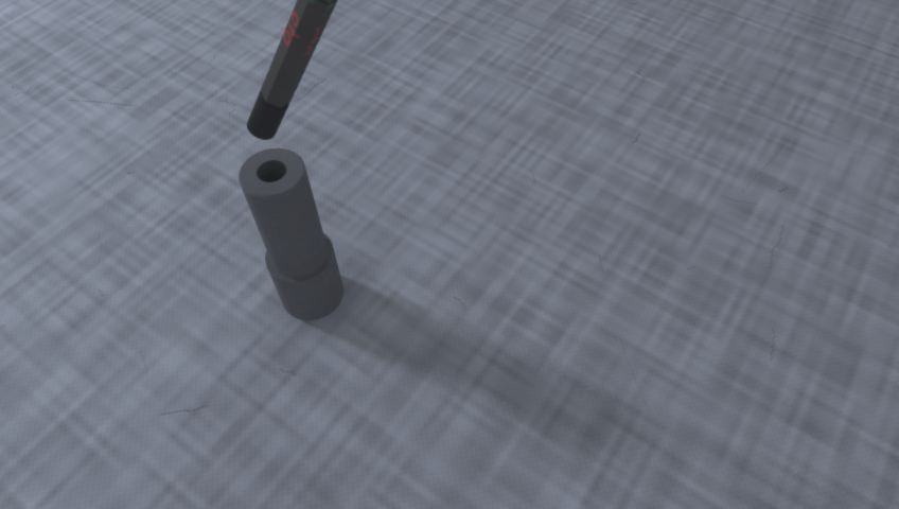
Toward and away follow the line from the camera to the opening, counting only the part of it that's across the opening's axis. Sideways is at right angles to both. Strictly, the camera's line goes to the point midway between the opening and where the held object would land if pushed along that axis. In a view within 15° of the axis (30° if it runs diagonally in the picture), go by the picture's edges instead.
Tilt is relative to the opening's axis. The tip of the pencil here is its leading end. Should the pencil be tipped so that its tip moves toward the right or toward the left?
Its tip should move toward the right.
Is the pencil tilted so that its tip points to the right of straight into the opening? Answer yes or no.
no
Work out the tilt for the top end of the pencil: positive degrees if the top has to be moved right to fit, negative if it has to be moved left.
-27°
